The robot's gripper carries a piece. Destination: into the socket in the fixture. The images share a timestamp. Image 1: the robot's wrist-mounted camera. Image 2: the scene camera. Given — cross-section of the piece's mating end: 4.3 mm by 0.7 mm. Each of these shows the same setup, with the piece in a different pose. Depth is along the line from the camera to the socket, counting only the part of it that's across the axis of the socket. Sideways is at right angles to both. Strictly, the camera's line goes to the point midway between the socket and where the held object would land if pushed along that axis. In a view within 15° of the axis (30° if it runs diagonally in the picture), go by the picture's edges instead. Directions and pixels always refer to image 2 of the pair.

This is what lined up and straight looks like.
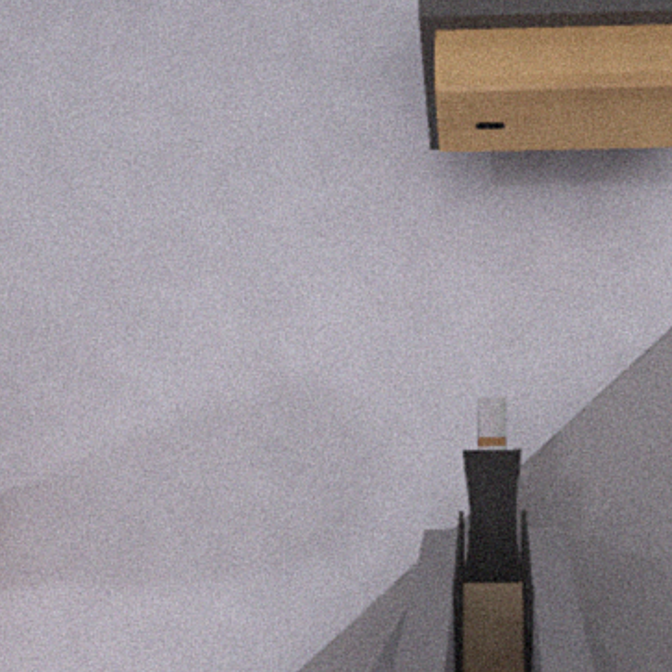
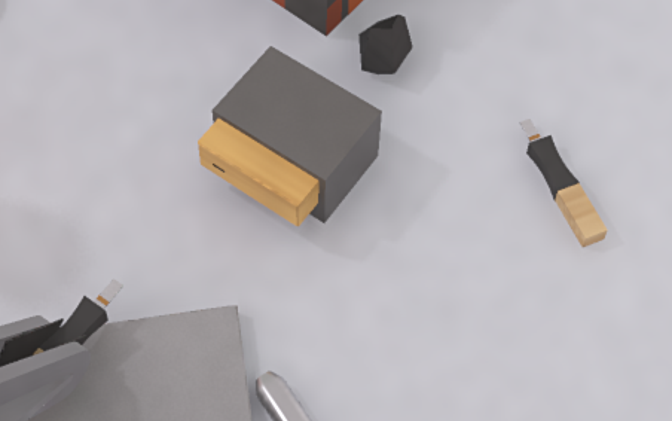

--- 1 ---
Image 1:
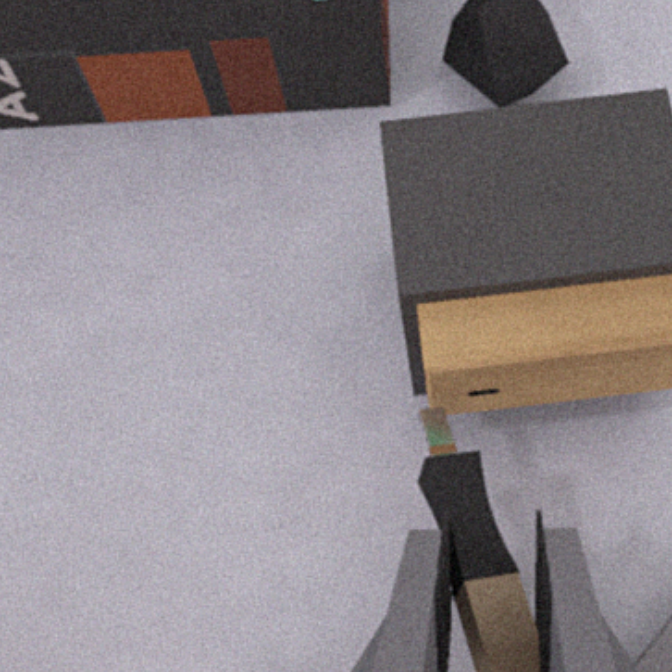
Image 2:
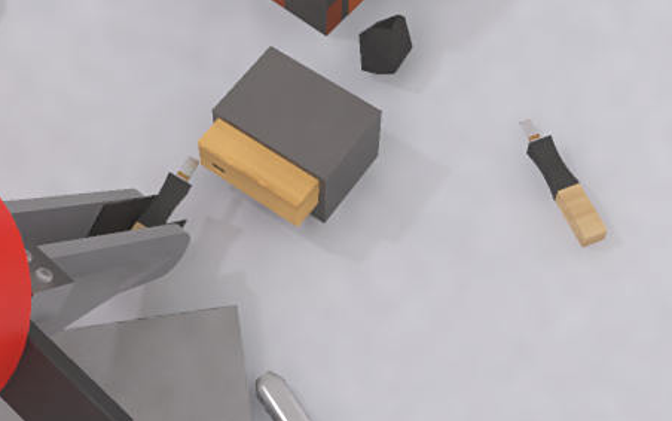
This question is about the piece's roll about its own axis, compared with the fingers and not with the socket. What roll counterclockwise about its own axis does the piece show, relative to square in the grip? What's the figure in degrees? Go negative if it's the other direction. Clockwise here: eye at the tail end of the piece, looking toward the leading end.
-15

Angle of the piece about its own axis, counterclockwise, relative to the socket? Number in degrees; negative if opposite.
-15

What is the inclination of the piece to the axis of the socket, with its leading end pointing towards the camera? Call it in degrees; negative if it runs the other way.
-6

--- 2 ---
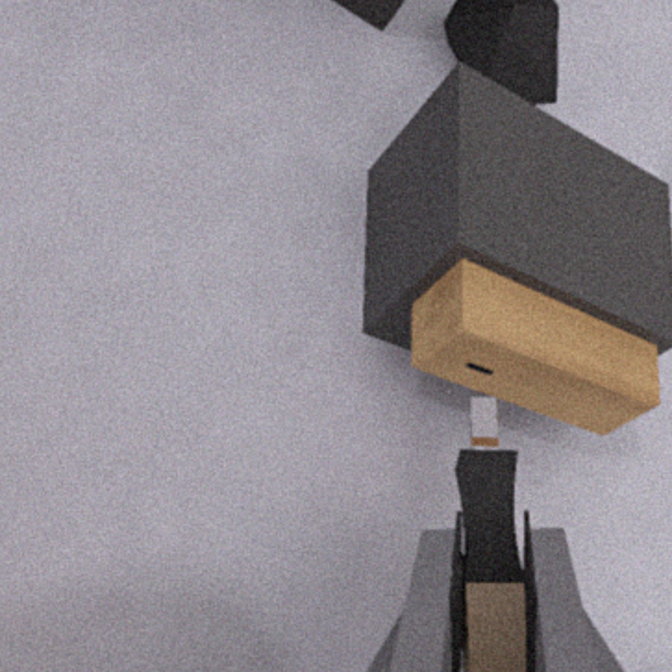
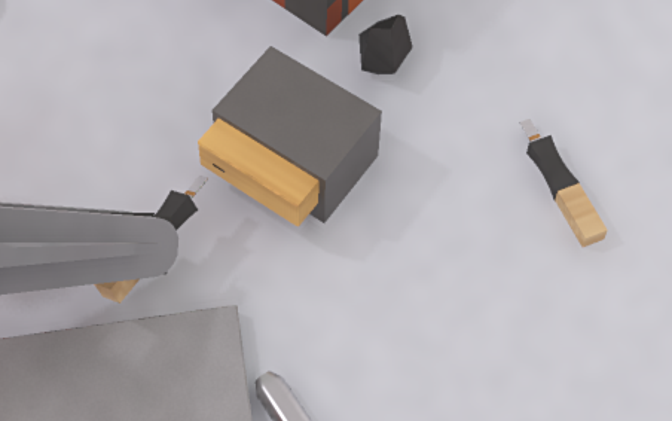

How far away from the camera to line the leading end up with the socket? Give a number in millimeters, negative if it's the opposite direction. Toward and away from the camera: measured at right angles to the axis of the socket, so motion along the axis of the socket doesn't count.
1.7

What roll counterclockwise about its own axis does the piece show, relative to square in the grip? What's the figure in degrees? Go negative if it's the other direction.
-9

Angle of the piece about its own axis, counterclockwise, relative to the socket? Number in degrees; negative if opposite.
28

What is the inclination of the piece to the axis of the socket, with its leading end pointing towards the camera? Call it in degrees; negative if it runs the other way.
-2
